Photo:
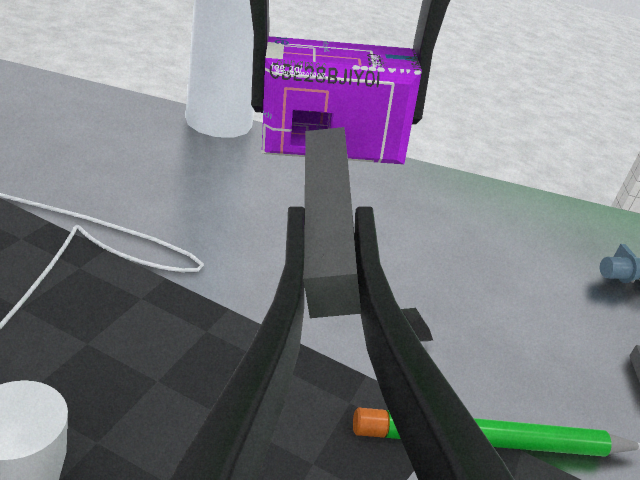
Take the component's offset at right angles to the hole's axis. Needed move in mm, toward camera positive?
1.3 mm
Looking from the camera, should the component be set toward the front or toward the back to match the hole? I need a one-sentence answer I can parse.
It should be set toward the front.
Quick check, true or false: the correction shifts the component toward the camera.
True
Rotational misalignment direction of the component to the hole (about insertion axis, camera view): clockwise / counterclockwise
counterclockwise
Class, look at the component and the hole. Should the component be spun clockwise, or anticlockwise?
clockwise
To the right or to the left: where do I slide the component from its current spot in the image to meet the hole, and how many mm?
To the left, 3.6 mm
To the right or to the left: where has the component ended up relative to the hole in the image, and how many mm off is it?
To the right, 3.6 mm
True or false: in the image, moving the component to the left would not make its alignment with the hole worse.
True
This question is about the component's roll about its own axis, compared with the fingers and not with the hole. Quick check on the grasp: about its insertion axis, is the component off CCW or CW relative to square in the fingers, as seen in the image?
CCW
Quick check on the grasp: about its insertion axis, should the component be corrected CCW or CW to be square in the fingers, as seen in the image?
CW
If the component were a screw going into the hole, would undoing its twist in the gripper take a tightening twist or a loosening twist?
It would take a tightening twist of 7 degrees.
